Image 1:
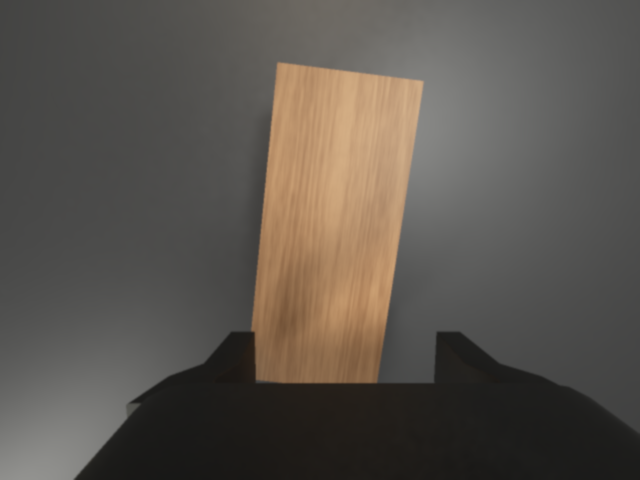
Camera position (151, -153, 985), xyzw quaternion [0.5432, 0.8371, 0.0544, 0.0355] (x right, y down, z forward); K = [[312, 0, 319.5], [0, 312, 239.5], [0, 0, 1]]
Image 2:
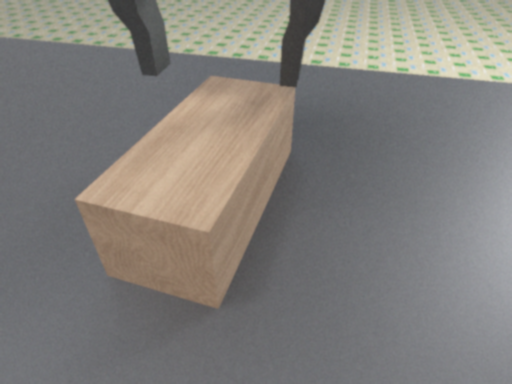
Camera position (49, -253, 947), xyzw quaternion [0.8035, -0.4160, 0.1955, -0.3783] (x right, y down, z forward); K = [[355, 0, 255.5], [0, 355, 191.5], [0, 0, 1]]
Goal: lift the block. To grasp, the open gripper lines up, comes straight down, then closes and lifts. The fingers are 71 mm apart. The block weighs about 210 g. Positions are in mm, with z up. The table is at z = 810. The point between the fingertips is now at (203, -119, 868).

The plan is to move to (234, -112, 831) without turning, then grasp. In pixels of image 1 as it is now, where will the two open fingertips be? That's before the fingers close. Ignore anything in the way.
(260, 377) and (395, 377)

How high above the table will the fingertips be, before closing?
21 mm

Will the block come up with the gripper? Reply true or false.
false
